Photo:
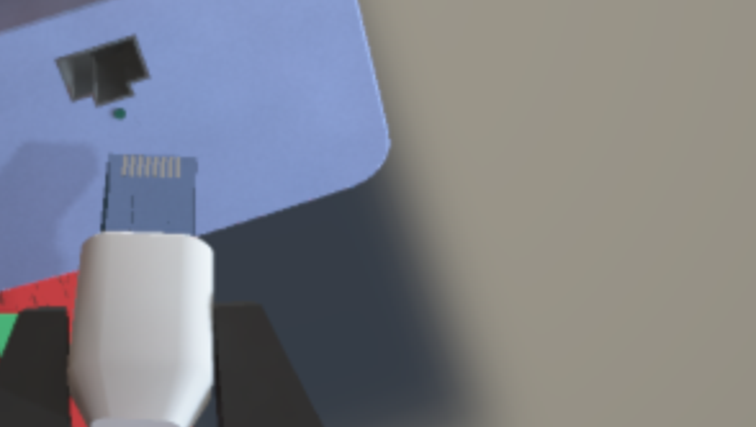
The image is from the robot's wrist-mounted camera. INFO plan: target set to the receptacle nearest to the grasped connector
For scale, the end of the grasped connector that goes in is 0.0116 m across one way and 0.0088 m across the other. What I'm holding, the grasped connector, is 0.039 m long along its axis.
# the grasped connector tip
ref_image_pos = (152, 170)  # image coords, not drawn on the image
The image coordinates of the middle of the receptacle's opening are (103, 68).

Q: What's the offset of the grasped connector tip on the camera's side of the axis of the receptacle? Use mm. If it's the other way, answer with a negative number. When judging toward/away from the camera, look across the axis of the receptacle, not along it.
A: -3.1

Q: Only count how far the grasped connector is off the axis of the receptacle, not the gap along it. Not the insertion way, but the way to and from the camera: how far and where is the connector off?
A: 3.1 mm too far from the camera

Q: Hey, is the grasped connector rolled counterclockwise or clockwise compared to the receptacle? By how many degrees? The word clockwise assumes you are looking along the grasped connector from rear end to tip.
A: 17 degrees clockwise

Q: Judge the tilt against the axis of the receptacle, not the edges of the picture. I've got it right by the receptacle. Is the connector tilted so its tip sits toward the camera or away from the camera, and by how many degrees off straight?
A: Tip toward the camera, 15°

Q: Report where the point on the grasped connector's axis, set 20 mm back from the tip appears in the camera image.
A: (144, 292)

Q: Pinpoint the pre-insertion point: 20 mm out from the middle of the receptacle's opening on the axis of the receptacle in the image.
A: (108, 135)

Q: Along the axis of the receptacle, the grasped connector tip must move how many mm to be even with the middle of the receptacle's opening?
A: 25.2 mm

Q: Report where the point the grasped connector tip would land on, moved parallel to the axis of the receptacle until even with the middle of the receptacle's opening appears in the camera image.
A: (138, 82)

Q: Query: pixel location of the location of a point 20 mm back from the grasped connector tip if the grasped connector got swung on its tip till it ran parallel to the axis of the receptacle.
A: (166, 262)
